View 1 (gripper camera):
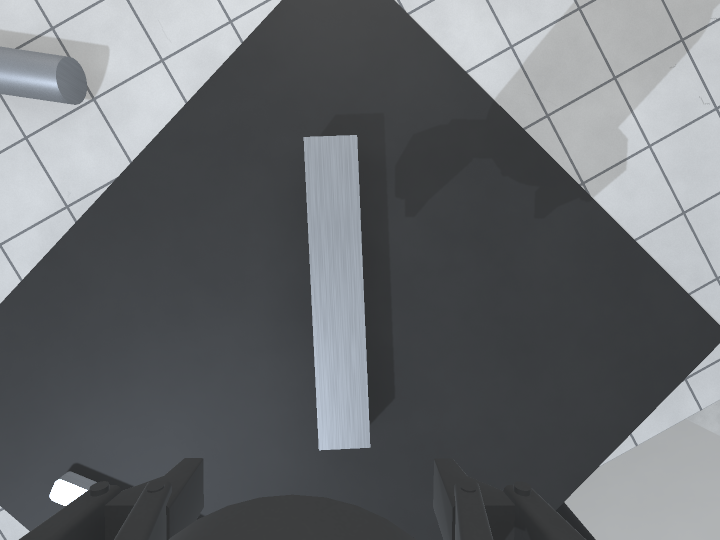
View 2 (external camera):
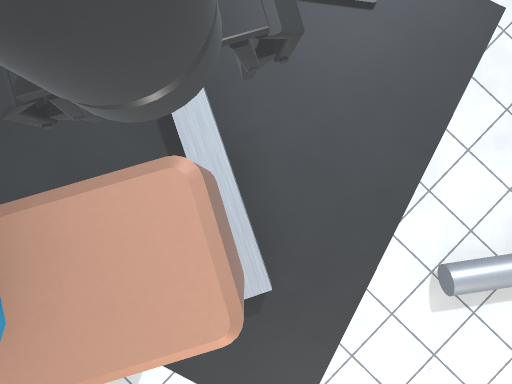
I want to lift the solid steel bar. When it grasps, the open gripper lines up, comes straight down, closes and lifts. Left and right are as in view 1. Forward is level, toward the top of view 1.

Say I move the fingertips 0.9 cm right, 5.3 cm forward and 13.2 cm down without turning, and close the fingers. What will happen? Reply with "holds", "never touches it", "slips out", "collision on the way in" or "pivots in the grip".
holds

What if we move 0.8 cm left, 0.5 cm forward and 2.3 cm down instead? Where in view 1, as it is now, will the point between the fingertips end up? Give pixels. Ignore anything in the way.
(304, 434)

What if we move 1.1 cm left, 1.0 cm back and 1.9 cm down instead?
(295, 480)

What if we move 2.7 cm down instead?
(324, 444)

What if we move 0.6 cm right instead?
(336, 483)
